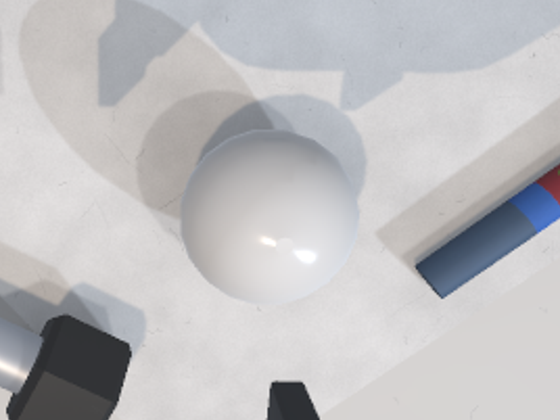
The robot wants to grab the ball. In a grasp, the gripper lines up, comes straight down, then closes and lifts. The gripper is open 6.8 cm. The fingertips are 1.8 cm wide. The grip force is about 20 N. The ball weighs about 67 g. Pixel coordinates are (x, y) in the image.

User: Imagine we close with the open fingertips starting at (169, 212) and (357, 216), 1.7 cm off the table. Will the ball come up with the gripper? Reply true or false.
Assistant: true
